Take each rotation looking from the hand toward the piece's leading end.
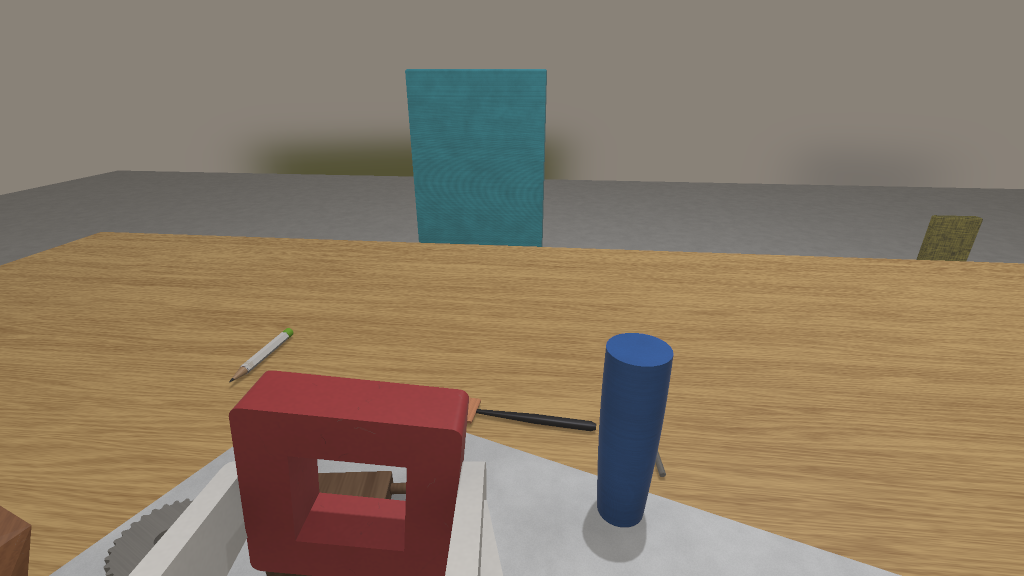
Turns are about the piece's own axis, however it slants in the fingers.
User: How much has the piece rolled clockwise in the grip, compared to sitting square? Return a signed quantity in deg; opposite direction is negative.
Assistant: 6.2

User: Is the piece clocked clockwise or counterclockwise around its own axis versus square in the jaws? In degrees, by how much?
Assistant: Clockwise, 6.2 degrees
